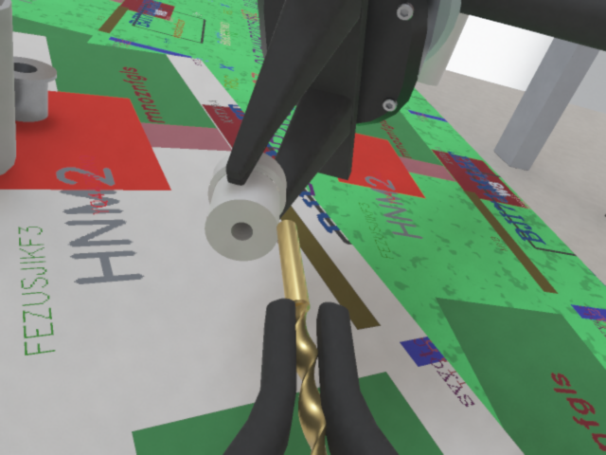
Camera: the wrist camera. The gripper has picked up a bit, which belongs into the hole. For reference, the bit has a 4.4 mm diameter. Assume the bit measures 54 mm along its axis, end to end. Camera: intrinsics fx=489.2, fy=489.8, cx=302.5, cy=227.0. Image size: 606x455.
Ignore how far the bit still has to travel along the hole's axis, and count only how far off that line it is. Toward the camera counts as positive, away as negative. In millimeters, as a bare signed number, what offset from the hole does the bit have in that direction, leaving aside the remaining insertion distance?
3.9
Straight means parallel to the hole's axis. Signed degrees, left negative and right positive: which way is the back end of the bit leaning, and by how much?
+6°
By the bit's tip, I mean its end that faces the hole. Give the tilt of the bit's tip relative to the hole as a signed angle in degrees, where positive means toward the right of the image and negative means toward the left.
-6°
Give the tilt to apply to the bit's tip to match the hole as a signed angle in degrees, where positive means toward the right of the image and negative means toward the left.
+6°
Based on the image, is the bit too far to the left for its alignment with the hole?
No
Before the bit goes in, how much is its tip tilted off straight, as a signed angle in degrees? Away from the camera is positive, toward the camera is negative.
-4°
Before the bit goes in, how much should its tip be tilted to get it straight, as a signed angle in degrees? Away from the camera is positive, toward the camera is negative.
+4°
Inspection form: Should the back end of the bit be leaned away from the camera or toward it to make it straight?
The back end should be leaned 4° toward the camera.
